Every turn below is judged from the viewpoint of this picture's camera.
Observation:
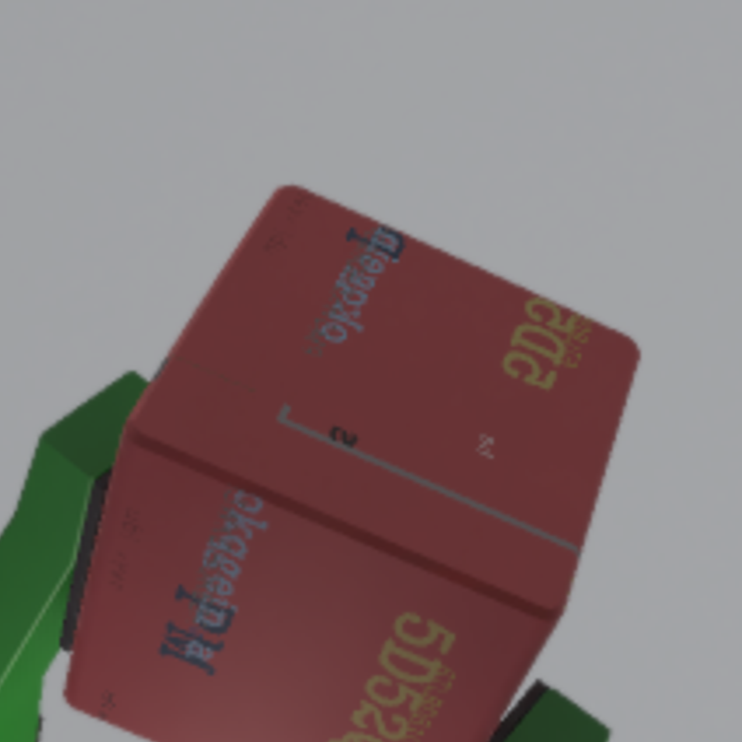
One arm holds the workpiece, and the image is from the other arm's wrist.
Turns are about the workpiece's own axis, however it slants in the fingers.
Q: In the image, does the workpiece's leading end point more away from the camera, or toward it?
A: toward
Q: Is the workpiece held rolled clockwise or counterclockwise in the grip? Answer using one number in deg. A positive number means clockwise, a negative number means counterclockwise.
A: -18.6
